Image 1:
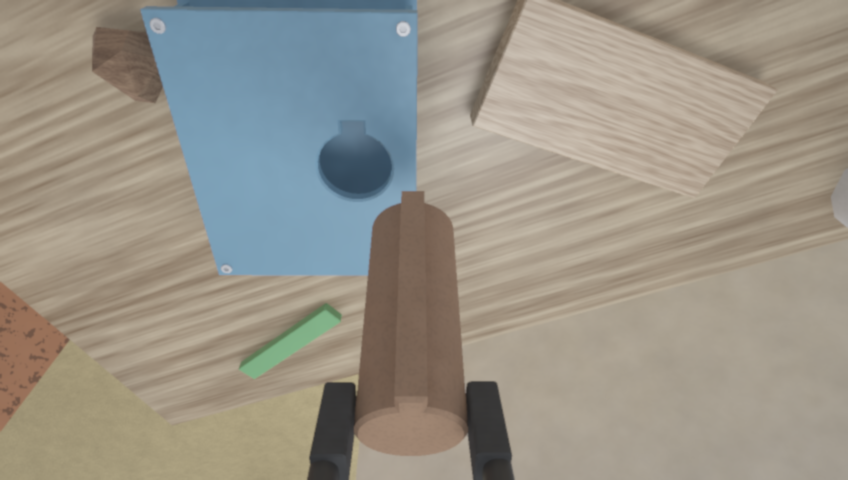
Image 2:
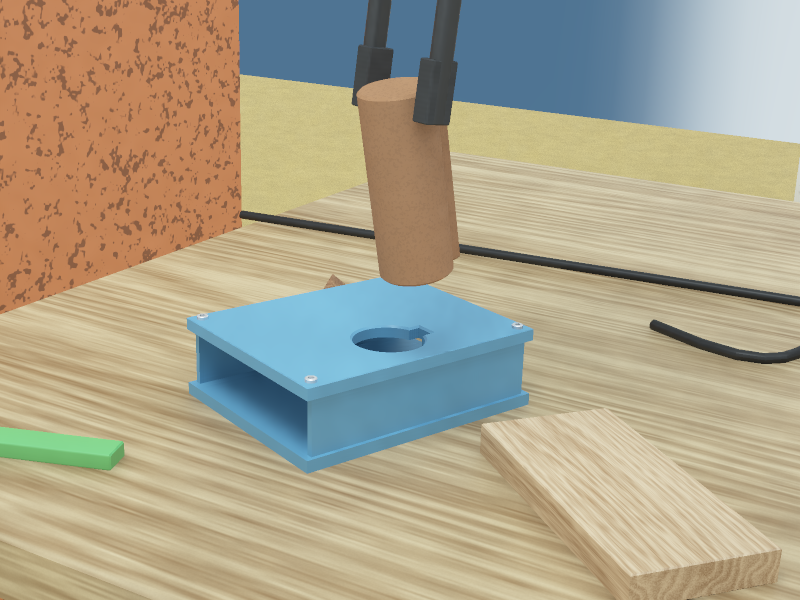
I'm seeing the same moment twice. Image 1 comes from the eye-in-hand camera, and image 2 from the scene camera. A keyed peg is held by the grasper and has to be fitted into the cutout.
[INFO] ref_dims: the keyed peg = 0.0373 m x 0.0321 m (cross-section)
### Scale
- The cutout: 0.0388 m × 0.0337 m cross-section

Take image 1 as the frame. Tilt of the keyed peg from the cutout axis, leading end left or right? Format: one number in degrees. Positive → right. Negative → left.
-1.0
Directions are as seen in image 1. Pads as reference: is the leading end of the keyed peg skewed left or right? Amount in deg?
right, 0.4 degrees
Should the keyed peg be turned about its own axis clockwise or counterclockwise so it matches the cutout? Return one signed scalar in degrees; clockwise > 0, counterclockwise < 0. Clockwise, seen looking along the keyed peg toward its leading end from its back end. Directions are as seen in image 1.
0.0
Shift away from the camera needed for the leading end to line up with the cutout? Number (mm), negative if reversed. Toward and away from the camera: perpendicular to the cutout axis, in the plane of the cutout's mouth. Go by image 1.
-3
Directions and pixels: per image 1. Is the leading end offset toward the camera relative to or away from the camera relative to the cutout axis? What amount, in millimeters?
away, 3 mm
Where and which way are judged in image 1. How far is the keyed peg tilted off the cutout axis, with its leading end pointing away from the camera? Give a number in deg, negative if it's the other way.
-9.9
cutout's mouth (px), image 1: [354, 168]
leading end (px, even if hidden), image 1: [412, 230]
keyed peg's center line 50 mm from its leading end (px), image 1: [411, 338]
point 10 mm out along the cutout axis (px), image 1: [352, 179]
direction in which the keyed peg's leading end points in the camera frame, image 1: [-0.01, -0.72, 0.70]
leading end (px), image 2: [416, 272]
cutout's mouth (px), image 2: [388, 338]
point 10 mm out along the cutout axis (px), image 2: [389, 317]
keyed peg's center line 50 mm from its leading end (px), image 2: [404, 161]
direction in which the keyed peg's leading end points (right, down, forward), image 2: [0.11, 0.90, 0.42]
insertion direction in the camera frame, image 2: [-0.03, 0.95, 0.32]
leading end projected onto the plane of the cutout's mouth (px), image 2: [413, 358]
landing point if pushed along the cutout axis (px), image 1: [413, 180]
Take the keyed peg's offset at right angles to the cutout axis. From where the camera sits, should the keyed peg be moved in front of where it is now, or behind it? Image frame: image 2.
behind
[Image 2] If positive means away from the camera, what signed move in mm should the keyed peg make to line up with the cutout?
+24 mm
